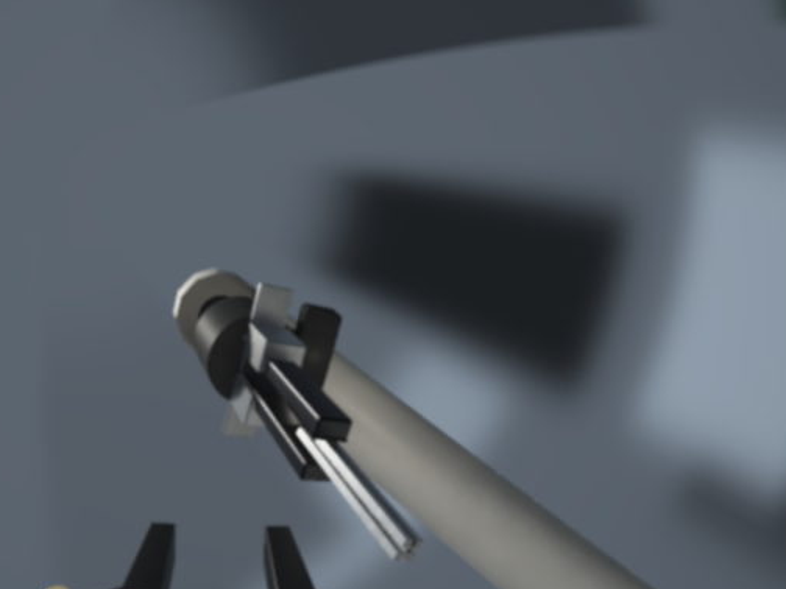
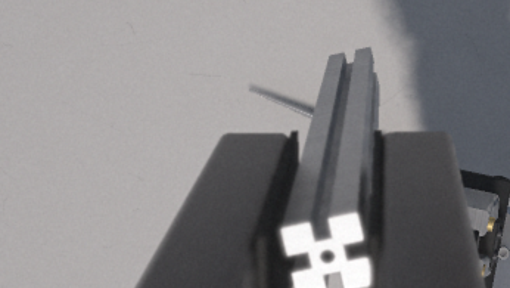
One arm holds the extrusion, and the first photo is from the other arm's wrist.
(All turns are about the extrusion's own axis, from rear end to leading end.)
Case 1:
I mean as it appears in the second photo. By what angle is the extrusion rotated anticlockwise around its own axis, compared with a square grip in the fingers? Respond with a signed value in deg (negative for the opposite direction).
12
